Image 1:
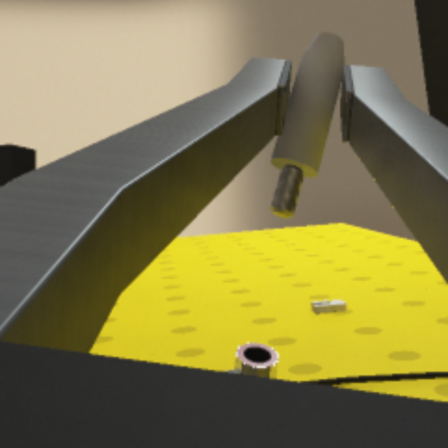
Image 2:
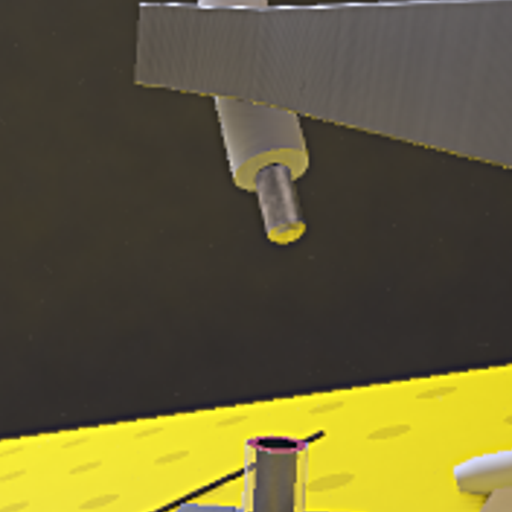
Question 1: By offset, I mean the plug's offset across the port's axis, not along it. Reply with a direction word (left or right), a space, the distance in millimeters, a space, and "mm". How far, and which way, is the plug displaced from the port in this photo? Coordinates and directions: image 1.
right 1.6 mm

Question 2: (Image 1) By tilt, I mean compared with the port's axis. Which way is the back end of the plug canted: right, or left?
It's canted right.

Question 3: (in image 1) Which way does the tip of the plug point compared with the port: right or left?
Left

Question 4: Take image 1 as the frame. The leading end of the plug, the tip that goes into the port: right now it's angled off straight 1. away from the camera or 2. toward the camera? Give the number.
2

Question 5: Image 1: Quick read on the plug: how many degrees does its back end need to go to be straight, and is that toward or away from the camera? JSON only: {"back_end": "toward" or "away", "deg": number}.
{"back_end": "toward", "deg": 31}

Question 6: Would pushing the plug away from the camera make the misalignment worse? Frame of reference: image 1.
Yes

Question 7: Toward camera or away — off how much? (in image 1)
1.6 mm away from the camera.

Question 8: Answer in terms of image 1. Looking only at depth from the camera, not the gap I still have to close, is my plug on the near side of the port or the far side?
It's on the far side.
